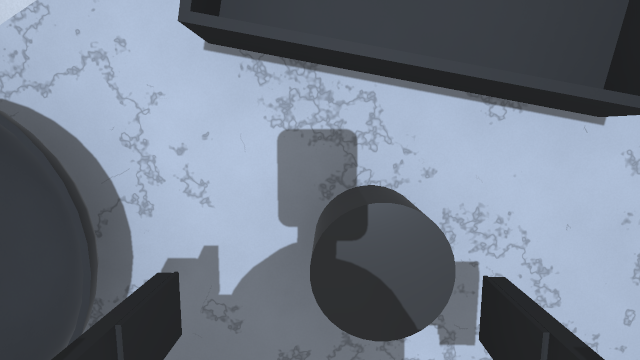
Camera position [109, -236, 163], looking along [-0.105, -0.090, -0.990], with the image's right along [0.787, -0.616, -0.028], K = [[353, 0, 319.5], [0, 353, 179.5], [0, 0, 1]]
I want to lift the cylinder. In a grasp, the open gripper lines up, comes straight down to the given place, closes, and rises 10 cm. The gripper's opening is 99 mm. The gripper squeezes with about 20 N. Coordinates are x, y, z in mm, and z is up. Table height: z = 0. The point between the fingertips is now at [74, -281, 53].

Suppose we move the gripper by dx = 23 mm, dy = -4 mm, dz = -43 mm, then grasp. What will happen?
It's held firmly, and lifts cleanly.
